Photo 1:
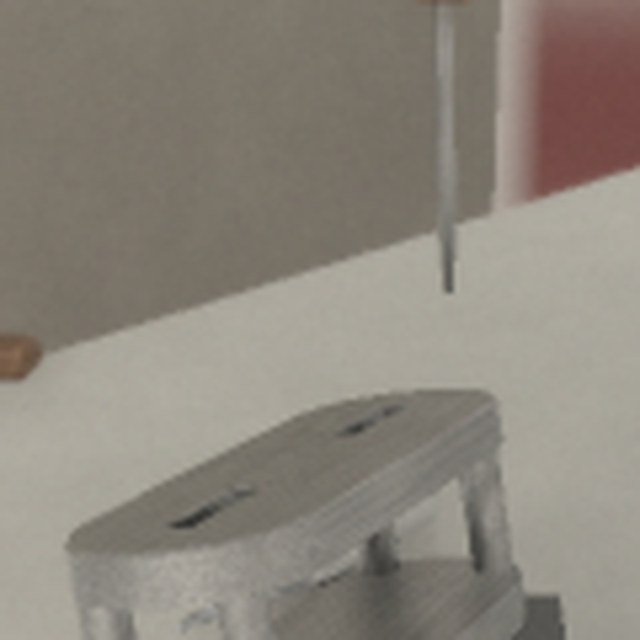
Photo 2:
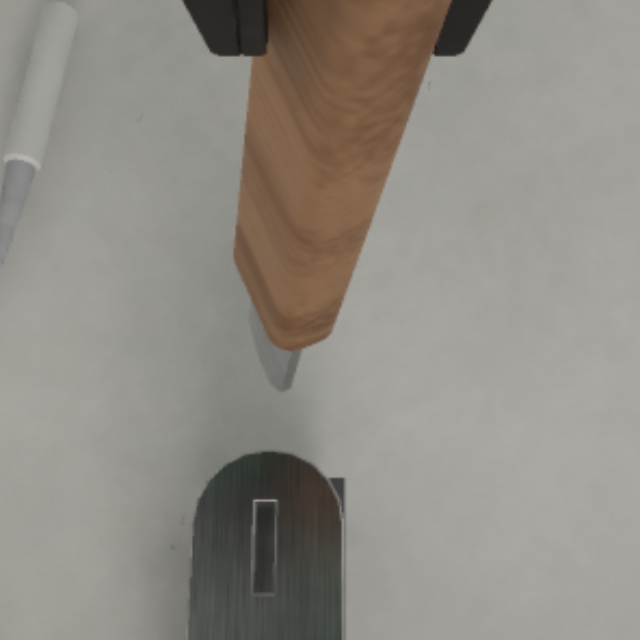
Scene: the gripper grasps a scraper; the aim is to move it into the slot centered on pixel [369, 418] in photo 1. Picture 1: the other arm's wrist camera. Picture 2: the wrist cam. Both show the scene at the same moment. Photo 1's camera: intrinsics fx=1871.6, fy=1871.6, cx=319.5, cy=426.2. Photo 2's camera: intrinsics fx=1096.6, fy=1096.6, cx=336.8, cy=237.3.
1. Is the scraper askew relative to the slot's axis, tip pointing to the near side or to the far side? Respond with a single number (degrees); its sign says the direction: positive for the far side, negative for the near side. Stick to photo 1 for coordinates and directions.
2
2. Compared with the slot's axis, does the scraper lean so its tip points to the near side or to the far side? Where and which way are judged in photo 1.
far side
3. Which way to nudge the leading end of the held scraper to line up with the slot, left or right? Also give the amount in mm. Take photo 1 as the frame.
left, 11.6 mm
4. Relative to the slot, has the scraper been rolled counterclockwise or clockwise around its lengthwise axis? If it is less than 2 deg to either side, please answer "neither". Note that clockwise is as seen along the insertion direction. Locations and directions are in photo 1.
counterclockwise
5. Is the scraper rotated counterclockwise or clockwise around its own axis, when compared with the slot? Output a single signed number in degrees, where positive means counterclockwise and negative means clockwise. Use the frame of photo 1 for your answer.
25
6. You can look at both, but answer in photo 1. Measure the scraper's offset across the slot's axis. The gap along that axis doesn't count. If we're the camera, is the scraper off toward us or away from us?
away from us
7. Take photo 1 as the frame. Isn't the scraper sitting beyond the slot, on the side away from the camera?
Yes
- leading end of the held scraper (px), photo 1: x=447, y=290
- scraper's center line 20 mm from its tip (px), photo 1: x=444, y=132
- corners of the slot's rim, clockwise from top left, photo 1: x=329, y=434, x=382, y=405, x=408, y=403, x=356, y=433
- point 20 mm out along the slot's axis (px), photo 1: x=343, y=247
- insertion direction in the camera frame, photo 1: [0.15, 0.97, 0.18]
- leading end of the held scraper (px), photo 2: x=266, y=368
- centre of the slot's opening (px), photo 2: x=264, y=546
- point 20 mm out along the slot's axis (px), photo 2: x=256, y=527
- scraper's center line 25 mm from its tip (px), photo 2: x=276, y=318
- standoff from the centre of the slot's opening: 10.4 mm
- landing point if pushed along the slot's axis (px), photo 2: x=269, y=385
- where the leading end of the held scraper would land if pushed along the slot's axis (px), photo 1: x=459, y=370
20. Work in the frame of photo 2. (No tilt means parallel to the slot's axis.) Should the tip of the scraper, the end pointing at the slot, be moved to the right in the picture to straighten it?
Yes
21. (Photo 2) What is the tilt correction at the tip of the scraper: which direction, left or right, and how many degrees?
Right, 7°
